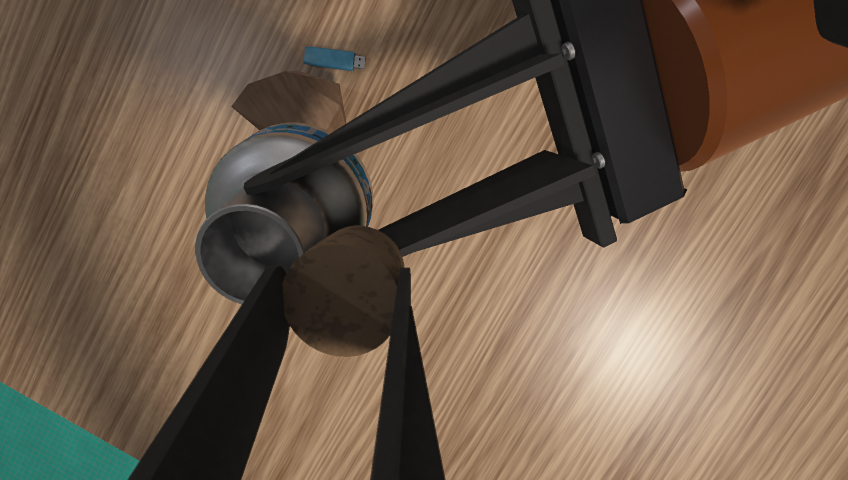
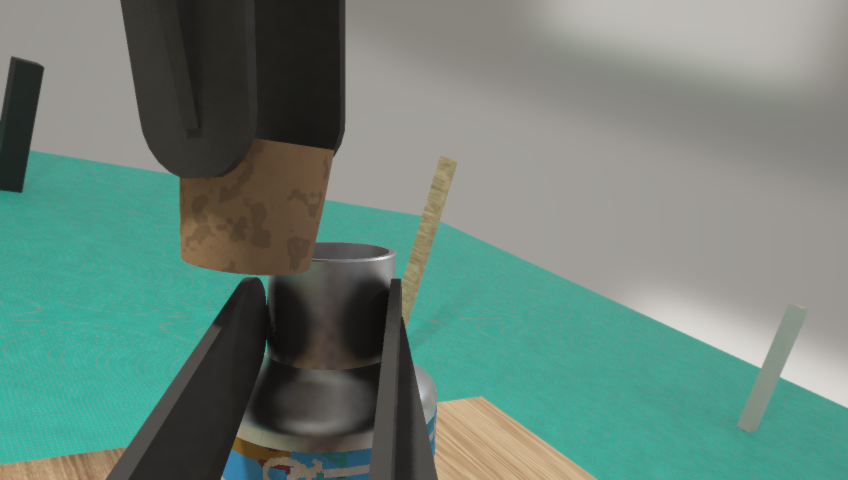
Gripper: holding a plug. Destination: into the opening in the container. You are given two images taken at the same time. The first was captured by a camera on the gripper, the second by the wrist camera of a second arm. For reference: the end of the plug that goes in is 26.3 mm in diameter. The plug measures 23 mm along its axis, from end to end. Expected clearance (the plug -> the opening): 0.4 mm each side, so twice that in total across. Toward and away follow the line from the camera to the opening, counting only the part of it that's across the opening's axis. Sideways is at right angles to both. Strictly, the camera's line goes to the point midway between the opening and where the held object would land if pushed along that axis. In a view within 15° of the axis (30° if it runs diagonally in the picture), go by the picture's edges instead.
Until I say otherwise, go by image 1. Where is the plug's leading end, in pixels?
(360, 268)
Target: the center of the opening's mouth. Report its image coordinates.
(249, 257)
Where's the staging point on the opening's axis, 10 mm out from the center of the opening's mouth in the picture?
(237, 273)
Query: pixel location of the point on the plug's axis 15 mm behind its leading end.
(348, 288)
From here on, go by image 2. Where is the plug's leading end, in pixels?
(247, 261)
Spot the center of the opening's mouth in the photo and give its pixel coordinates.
(332, 250)
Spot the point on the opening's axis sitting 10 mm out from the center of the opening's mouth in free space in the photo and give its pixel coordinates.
(333, 208)
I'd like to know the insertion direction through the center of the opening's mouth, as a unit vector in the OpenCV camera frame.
[-0.04, 0.99, 0.13]
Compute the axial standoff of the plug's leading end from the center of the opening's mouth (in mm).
1.4
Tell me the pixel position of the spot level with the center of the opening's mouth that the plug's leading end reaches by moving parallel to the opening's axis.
(247, 268)
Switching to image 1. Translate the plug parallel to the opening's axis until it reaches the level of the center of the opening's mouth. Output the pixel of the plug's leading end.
(361, 266)
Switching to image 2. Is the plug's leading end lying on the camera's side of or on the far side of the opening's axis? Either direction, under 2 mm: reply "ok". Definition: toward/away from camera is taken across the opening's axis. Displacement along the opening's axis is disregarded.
Camera's side
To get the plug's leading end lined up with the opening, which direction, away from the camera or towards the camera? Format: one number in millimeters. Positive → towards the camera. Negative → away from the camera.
-24.7
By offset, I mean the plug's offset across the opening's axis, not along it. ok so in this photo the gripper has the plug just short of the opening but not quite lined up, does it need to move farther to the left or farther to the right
farther to the right
